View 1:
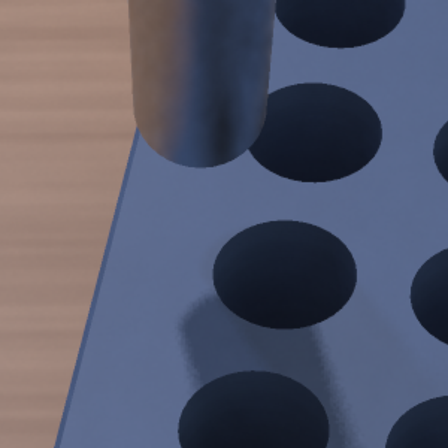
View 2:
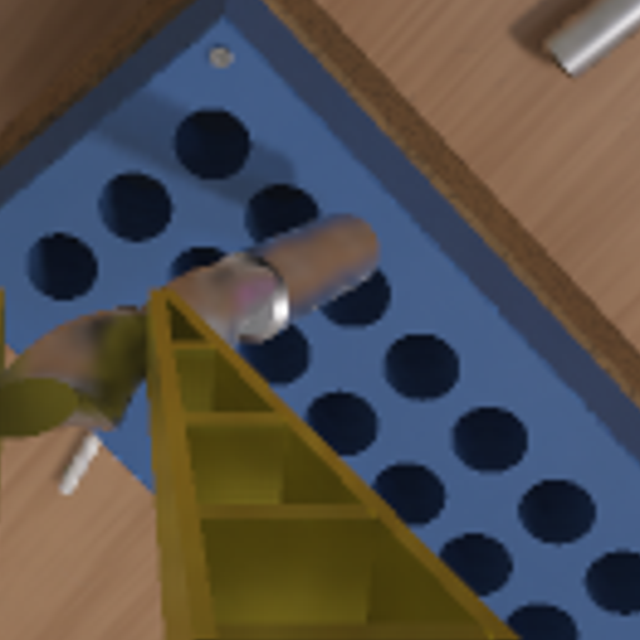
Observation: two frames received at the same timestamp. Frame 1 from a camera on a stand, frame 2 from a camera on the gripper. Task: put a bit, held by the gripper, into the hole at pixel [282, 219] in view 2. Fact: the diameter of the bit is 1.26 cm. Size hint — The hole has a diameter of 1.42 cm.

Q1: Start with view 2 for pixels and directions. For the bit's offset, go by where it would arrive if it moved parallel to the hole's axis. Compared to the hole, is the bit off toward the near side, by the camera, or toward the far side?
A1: Toward the near side, 1.0 mm.
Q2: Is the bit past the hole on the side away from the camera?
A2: No
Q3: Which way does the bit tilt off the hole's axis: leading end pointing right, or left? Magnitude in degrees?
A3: Right, 19°
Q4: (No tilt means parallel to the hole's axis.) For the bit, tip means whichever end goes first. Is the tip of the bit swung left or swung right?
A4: It's swung right.
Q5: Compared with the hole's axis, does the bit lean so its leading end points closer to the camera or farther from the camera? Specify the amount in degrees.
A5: Farther, 15°
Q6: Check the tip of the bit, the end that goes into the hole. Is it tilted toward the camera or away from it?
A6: Away from it
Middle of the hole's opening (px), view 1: x=284, y=273
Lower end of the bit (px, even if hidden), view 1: x=200, y=109
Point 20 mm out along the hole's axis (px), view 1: x=285, y=131
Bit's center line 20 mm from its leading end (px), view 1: x=201, y=28
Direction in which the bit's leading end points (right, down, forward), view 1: [-0.05, 0.25, 0.97]
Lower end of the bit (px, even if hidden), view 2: x=345, y=247
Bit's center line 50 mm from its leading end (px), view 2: x=238, y=301
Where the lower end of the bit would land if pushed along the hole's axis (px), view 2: x=341, y=213
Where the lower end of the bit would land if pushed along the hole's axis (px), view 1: x=203, y=218
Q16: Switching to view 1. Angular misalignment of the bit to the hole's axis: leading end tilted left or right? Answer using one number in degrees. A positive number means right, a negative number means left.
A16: -2
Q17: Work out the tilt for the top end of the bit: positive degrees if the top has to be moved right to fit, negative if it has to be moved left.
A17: -2°
